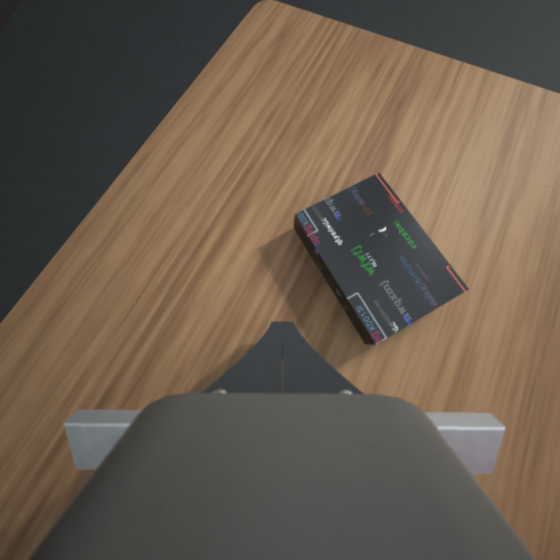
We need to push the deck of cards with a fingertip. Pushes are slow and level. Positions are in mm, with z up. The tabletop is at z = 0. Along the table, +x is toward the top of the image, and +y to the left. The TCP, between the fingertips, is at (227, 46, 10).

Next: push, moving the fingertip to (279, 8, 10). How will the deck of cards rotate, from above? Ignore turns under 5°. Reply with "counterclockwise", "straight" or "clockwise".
clockwise

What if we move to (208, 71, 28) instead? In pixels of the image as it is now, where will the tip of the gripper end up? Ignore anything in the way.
(231, 370)

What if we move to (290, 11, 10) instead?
(335, 233)

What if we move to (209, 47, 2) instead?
(280, 363)

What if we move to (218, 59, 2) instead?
(260, 347)
